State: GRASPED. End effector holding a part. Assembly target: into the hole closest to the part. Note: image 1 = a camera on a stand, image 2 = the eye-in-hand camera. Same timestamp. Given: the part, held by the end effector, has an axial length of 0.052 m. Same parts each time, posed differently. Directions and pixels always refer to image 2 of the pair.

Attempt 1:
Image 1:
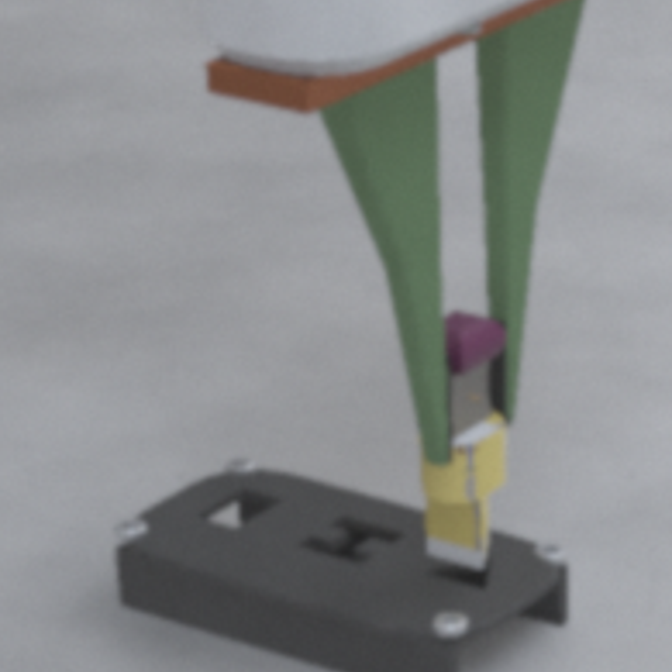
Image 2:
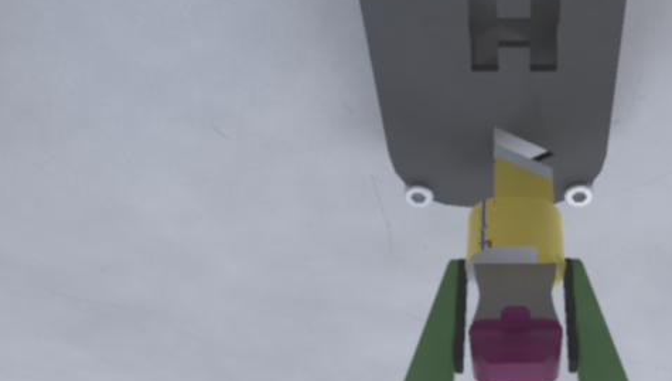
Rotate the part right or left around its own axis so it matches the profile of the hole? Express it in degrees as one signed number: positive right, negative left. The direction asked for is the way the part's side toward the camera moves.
0.0

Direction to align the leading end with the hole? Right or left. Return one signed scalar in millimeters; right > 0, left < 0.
0.0

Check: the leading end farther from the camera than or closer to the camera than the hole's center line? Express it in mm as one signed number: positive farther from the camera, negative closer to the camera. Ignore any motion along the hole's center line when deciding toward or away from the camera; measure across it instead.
0.0

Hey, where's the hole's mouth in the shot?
x=514, y=154

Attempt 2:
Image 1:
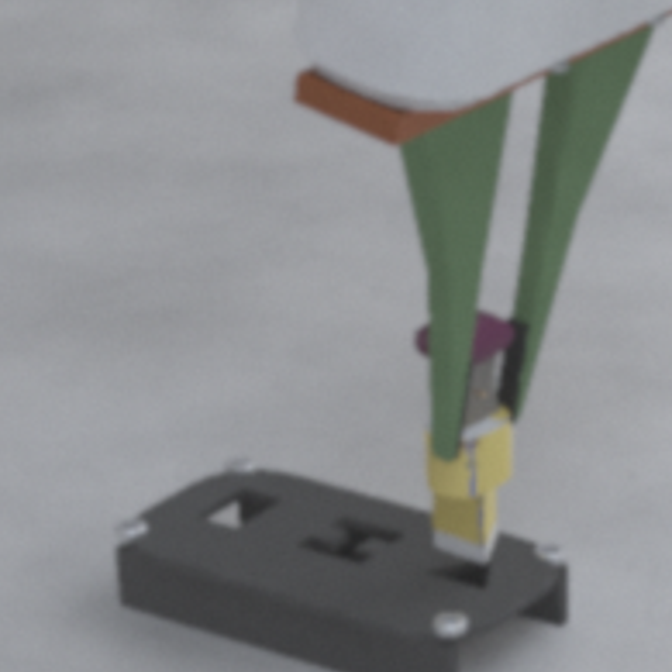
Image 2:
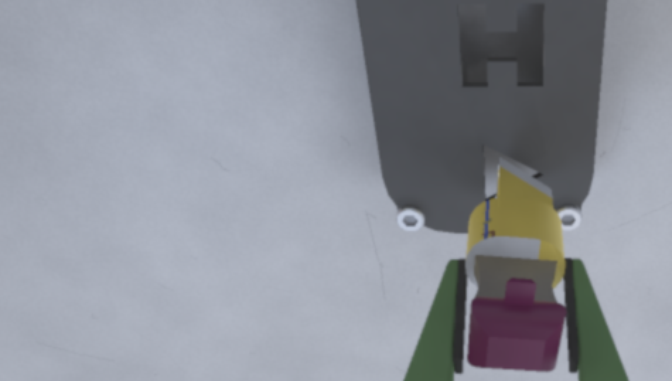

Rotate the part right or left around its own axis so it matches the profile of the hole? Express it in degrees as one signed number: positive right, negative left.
-5.7

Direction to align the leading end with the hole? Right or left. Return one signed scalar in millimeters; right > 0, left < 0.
-2.5

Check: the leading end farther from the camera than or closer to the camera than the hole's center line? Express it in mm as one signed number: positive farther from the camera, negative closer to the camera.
-0.2

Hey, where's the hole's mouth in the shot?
x=504, y=175

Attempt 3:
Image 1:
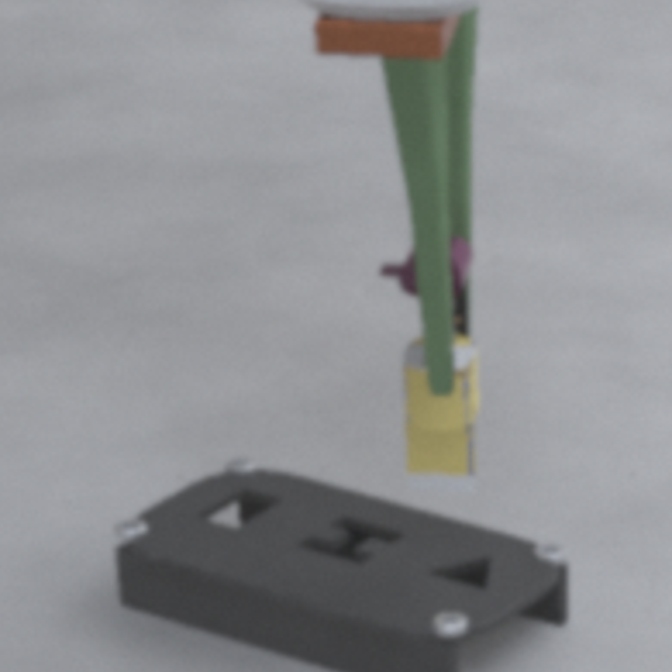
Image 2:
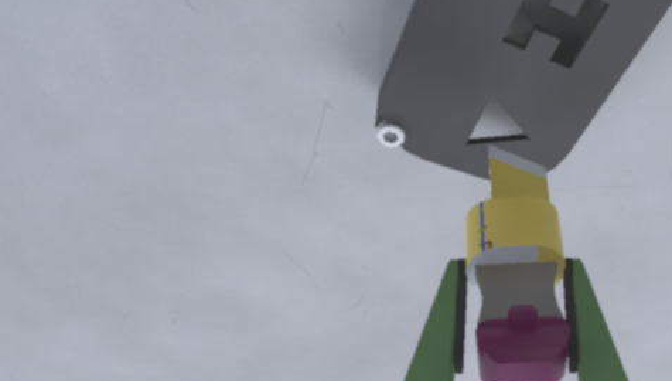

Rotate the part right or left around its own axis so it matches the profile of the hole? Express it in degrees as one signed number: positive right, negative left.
26.2

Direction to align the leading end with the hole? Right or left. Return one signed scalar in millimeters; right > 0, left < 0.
-2.1

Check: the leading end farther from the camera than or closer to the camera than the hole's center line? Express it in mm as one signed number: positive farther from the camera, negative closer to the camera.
-4.1

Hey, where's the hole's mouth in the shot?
x=495, y=127

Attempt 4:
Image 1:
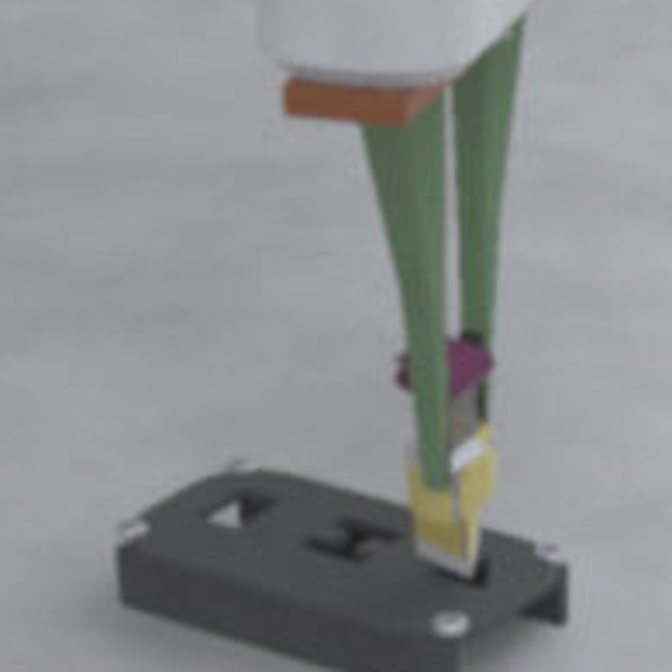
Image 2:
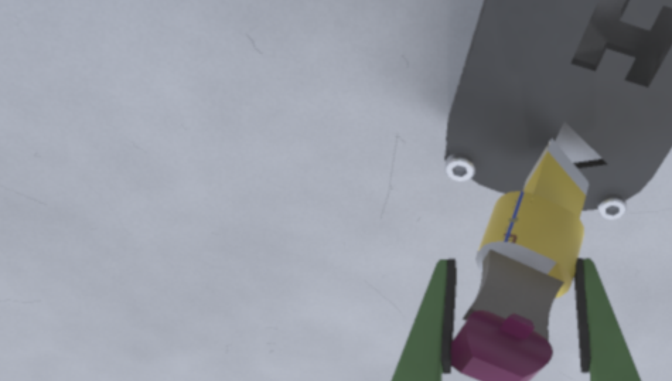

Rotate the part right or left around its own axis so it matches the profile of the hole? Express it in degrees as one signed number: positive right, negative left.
-3.6

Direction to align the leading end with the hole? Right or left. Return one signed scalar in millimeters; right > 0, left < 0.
3.2

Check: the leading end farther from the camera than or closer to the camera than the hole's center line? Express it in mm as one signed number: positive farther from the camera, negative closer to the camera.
-1.5

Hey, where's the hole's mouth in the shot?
x=570, y=154
